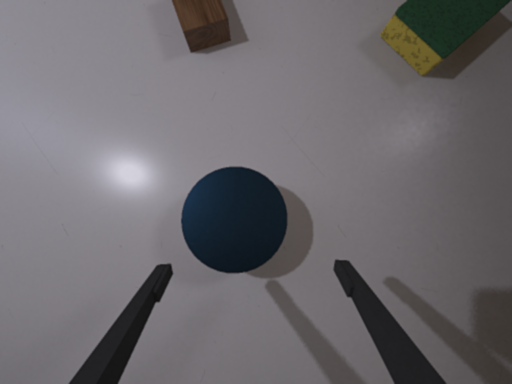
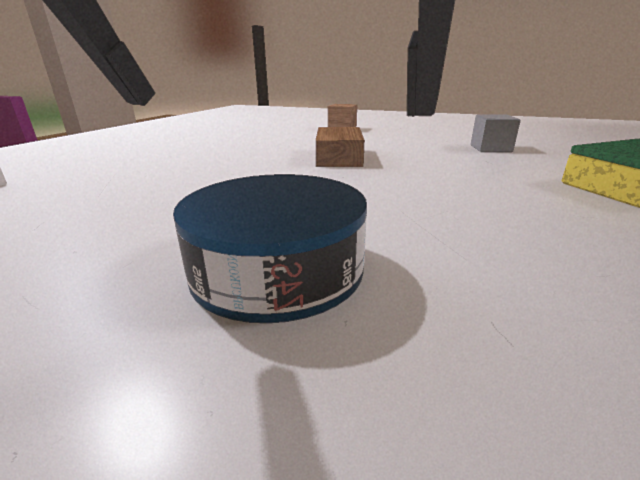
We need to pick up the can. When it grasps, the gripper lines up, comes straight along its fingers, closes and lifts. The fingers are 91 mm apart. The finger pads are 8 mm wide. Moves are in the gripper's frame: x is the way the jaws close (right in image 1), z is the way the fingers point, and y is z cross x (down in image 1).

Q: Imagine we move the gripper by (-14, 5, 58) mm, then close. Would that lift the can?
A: Yes.

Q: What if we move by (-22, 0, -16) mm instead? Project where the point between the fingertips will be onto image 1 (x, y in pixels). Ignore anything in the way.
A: (208, 291)

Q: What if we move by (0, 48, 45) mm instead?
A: (253, 273)
